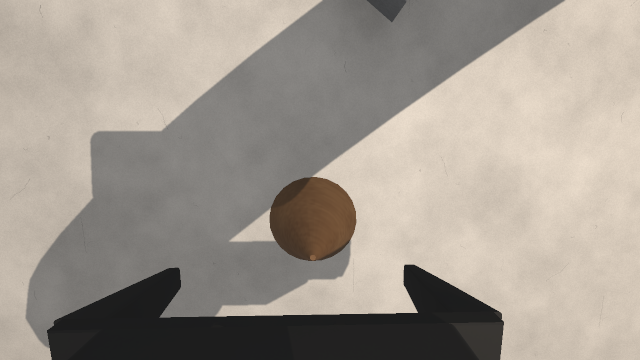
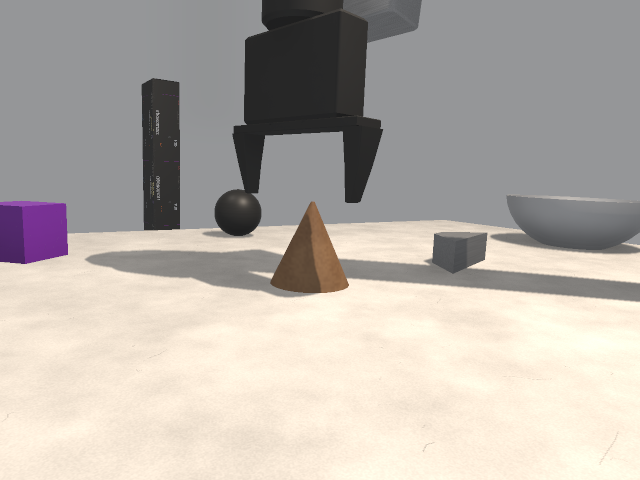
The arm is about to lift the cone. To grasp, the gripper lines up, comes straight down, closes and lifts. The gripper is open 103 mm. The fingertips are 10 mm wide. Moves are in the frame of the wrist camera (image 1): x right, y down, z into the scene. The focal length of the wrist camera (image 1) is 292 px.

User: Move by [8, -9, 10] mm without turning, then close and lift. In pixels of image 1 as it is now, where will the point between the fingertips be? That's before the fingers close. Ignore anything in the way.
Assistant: [310, 250]

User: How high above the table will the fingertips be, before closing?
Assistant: 51 mm

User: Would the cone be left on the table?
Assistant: No.

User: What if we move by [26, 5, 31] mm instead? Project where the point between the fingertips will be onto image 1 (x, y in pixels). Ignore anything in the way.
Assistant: [343, 266]

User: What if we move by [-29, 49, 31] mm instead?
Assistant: [247, 343]

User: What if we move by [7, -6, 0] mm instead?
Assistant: [308, 263]

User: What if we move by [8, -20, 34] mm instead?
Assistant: [311, 221]

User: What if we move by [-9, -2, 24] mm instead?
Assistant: [280, 257]
